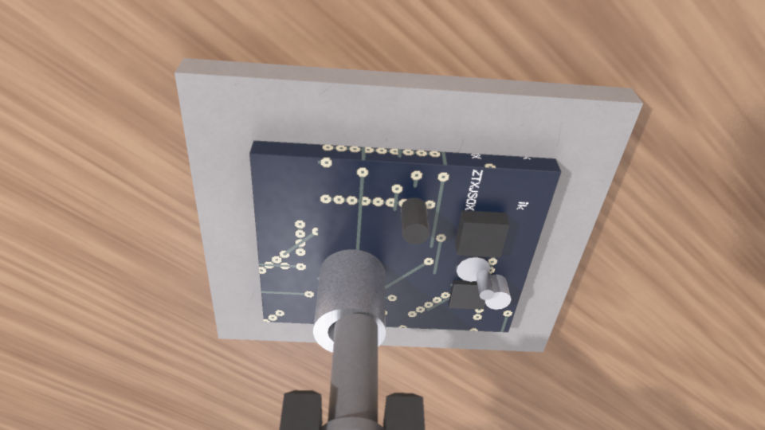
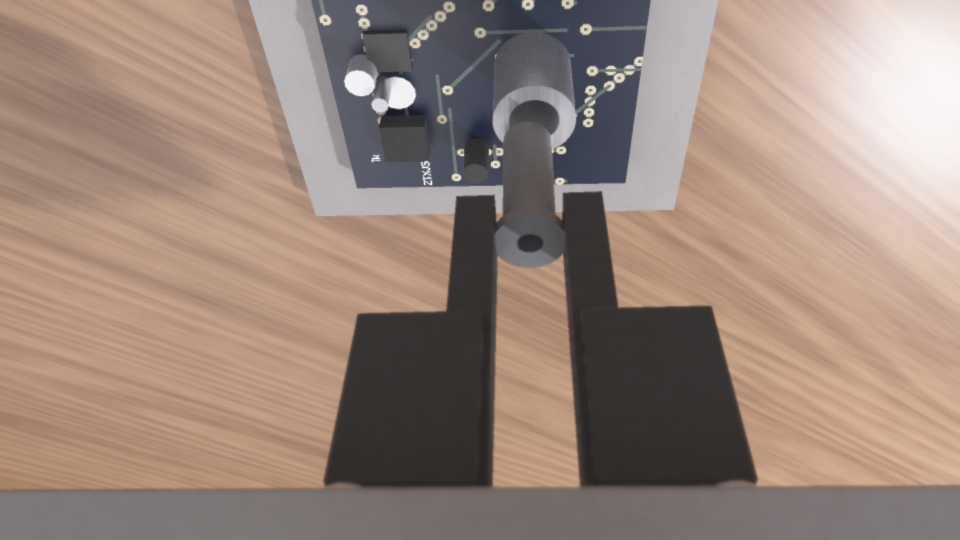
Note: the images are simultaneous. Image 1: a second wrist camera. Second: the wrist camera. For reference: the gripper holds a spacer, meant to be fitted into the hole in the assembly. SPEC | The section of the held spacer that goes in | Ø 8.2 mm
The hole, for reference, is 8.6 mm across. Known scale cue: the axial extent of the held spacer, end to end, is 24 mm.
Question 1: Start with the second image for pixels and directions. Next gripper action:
Shift the spacer 0.13 cm right and 0.32 cm toward the camera. Then guide it straight in.
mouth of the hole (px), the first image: (349, 332)
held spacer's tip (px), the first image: (356, 328)
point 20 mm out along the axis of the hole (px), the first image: (345, 427)
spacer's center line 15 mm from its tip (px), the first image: (353, 397)
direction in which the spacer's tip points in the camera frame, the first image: [-0.01, -0.63, 0.78]
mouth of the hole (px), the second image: (534, 121)
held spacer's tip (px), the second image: (527, 141)
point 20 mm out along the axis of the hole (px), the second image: (537, 202)
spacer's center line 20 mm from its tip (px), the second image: (529, 224)
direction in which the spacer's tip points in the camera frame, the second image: [0.03, -0.75, 0.66]
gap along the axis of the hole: 0.14 cm
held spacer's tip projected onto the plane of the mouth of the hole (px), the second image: (527, 136)
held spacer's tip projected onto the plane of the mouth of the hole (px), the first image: (356, 322)
